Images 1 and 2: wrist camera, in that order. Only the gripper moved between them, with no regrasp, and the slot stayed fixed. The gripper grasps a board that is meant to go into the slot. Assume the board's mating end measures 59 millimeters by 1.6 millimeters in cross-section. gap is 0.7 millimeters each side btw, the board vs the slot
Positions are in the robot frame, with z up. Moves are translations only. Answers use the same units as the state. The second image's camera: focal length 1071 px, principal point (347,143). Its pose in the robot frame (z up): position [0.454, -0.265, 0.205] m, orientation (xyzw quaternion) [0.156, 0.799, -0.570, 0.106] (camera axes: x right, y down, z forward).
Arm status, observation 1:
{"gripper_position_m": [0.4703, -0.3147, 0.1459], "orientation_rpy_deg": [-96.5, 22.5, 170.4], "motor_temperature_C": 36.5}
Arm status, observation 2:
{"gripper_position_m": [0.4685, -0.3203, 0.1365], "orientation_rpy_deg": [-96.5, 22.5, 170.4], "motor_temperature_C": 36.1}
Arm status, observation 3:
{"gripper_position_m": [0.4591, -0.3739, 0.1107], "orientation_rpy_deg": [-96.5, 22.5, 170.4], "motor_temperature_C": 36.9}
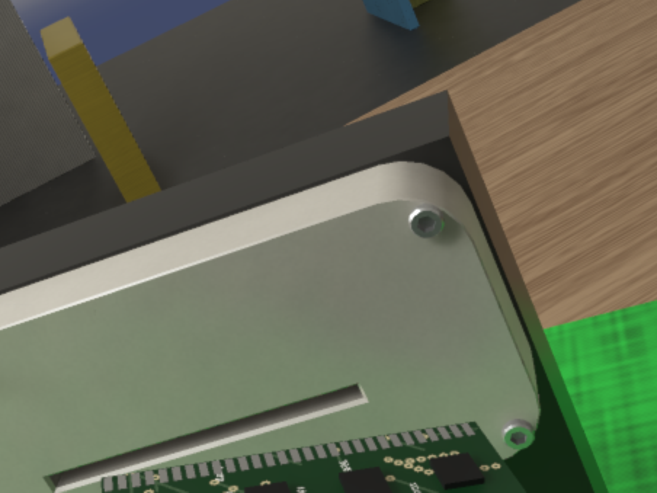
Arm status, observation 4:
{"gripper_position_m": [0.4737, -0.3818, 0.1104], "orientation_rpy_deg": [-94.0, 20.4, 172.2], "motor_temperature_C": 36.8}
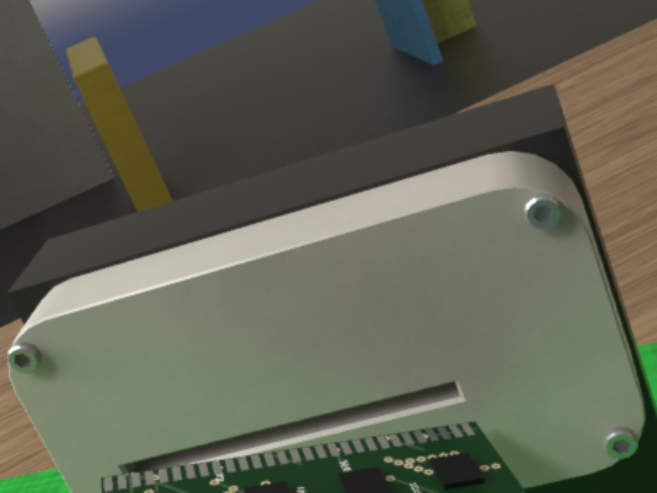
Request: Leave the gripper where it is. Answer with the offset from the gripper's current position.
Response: [0.0000, 0.0000, 0.0000]
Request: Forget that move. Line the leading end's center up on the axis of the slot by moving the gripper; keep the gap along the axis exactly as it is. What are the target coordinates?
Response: [0.4789, -0.3831, 0.1060]
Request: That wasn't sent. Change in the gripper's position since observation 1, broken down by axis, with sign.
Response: [0.0034, -0.0671, -0.0355]
